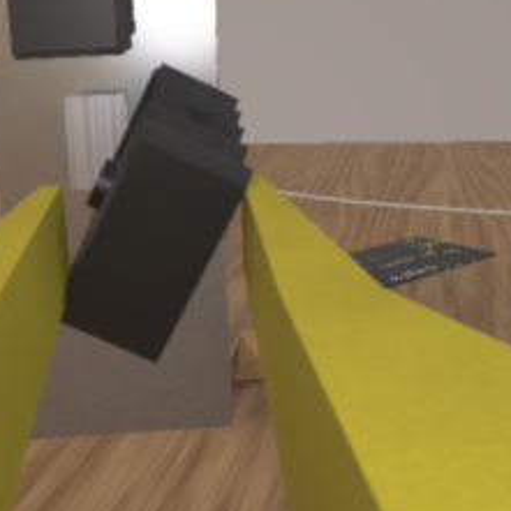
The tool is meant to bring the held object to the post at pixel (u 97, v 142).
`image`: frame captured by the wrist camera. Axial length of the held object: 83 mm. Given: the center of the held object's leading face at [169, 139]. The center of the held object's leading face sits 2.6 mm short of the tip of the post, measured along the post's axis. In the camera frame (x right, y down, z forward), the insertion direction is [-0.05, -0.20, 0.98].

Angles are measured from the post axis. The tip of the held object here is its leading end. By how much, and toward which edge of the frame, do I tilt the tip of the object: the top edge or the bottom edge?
6.0° toward the bottom edge
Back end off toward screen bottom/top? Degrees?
Toward screen bottom, 6.0°
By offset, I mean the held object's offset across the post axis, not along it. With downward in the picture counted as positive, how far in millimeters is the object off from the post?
-1.0 mm
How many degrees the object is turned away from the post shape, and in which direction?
28.2° clockwise
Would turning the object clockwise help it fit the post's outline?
No.
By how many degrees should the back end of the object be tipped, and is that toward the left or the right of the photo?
3.3°, toward the right.
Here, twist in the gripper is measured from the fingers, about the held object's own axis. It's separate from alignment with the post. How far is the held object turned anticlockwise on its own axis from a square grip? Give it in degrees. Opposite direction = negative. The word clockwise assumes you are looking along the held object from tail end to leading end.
-28.2
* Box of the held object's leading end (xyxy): [105, 65, 236, 209]
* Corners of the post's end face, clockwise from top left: [64, 96], [124, 93], [130, 187], [71, 190]
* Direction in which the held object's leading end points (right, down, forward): [0.00, -0.30, 0.95]
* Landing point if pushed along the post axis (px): [169, 137]
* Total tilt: 6.8°
